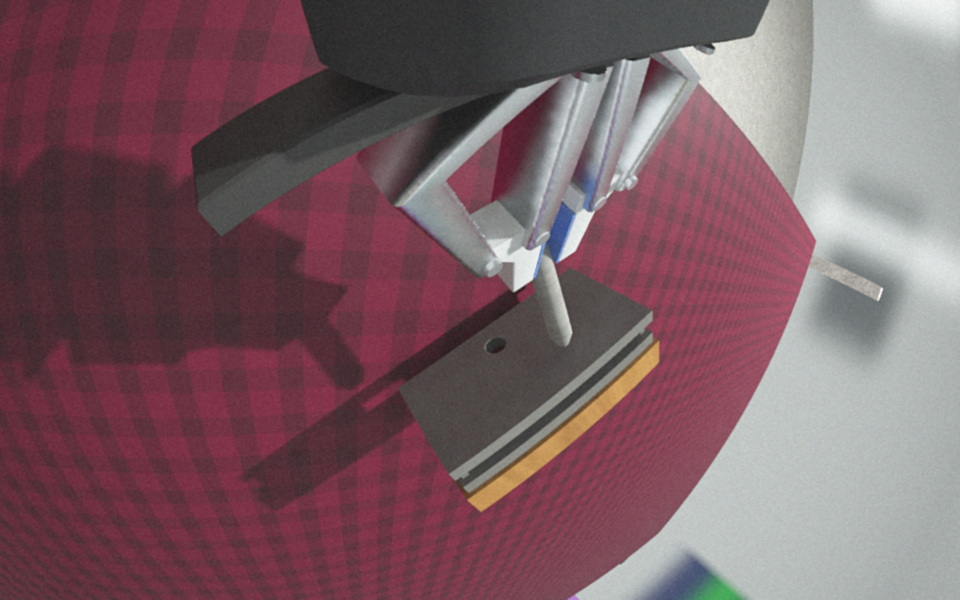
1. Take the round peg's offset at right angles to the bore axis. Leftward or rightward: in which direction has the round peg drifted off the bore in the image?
Rightward
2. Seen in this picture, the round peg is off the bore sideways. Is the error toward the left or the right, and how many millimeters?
Toward the right, 28.0 mm
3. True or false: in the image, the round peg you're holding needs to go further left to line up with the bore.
True
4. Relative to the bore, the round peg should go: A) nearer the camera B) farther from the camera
B
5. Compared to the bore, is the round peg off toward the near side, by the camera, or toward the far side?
Toward the near side, 18.1 mm.
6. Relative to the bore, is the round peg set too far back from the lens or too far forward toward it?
Too far forward toward the lens, 18.1 mm.
